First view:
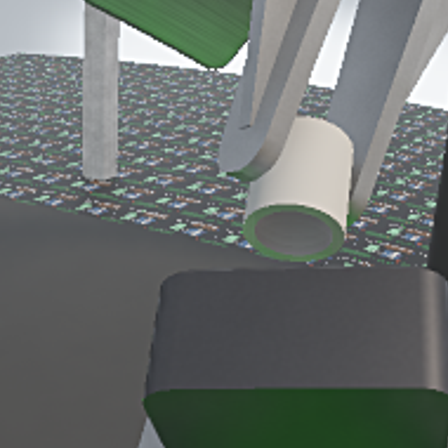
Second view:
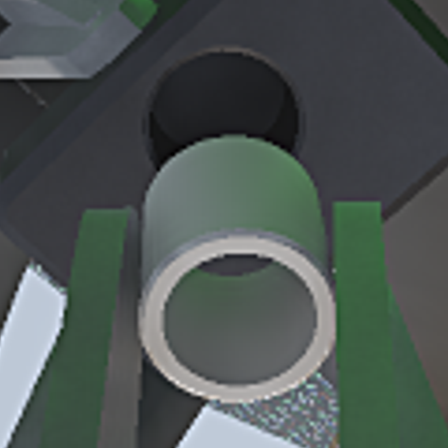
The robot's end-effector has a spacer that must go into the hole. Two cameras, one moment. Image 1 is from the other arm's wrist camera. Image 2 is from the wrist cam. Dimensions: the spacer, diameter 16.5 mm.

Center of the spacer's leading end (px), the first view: x=293, y=234
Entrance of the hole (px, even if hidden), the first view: x=282, y=374
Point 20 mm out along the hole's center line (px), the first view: x=289, y=266
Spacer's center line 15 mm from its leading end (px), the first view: x=303, y=162
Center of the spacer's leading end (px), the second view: x=231, y=217
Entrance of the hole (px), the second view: x=224, y=126
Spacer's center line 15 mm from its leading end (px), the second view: x=238, y=298
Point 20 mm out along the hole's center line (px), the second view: x=236, y=184
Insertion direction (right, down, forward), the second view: [-0.13, -0.43, 0.89]
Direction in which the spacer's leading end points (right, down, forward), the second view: [-0.10, -0.53, 0.84]
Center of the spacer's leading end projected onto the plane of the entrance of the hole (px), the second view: x=216, y=138
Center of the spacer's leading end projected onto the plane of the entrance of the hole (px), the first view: x=284, y=368

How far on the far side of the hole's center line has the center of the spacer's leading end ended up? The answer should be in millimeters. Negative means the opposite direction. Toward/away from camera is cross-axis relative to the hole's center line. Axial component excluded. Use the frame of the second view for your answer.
1.3

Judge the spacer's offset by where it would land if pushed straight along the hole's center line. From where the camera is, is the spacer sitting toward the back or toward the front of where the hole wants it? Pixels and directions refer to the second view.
back

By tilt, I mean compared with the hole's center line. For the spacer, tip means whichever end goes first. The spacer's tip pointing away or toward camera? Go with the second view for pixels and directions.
toward

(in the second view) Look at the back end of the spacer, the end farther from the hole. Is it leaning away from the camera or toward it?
Away

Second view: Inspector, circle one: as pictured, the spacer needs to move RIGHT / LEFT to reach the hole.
Right

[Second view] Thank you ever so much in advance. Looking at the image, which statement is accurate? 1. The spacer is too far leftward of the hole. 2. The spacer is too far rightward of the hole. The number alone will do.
1
